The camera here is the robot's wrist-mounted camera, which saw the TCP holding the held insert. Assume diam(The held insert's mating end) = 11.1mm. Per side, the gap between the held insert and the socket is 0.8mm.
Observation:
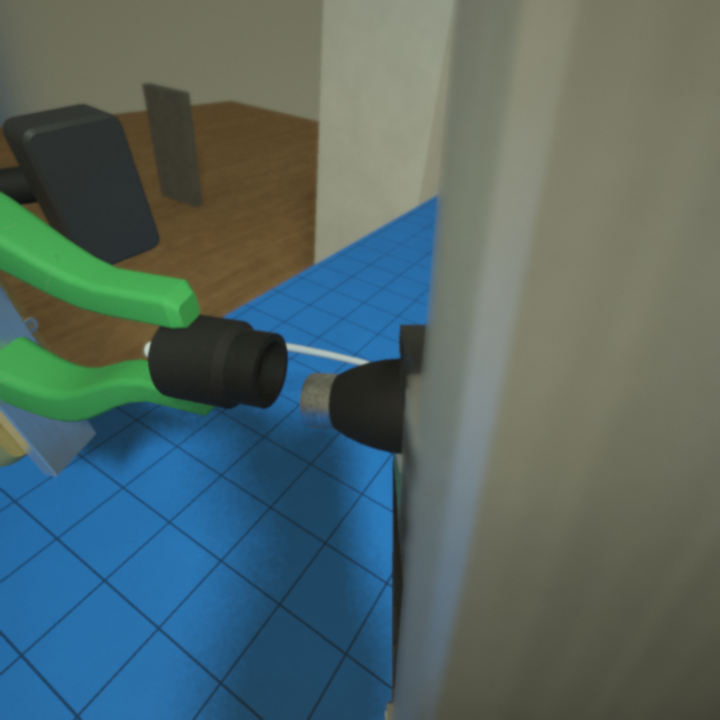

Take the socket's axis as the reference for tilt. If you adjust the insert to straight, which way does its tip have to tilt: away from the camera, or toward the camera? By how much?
Toward the camera, 4.7 degrees

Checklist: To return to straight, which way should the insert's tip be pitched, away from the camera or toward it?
The tip should be pitched 4.7° toward the camera.

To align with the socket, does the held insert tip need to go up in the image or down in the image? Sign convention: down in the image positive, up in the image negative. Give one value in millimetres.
-4.3

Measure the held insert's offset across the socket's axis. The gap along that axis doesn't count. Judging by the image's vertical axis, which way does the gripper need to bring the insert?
Up

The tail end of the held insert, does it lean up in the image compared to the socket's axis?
Yes

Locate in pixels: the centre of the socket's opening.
[271, 371]

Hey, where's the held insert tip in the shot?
[311, 399]

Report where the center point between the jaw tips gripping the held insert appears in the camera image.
[425, 404]

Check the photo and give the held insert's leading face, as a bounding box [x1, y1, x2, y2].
[299, 374, 321, 425]

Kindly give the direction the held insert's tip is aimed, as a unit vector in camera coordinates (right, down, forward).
[-0.95, -0.03, 0.32]

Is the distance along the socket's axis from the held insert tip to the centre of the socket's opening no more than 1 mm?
No

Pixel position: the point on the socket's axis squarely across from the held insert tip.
[314, 378]

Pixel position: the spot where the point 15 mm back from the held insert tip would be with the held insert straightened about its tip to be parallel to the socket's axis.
[383, 413]

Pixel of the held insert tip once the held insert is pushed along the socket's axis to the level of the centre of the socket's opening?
[268, 391]
